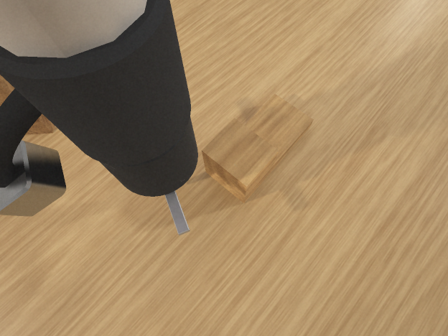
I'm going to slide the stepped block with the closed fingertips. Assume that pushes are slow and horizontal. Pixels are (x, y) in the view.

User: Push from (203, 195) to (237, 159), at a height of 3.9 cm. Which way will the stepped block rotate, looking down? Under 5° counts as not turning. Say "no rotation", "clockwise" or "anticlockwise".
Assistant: no rotation
